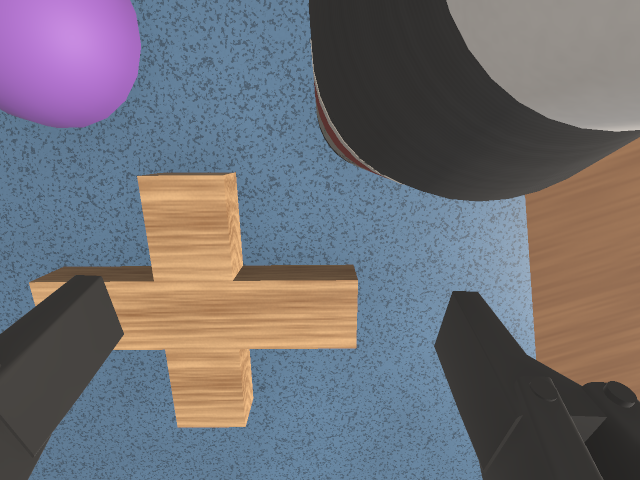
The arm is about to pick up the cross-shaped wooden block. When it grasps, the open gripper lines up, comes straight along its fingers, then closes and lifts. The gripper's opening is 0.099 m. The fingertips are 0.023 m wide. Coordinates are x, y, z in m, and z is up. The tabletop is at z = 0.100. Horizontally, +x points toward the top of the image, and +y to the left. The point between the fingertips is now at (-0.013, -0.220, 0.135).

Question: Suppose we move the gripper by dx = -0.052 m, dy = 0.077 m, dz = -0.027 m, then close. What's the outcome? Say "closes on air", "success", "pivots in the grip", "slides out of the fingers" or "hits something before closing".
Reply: hits something before closing

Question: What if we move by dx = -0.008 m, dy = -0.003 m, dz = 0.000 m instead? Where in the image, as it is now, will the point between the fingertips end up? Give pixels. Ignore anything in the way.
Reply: (288, 338)

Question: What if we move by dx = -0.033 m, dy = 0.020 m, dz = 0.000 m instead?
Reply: (220, 404)

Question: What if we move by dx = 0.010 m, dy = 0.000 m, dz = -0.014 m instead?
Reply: (283, 266)

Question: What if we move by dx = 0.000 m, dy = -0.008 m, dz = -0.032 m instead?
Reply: (308, 274)

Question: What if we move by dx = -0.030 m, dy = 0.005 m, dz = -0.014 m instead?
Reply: (273, 368)

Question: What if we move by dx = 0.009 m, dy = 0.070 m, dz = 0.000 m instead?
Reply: (39, 288)

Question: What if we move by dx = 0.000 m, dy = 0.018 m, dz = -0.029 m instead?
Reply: (242, 277)
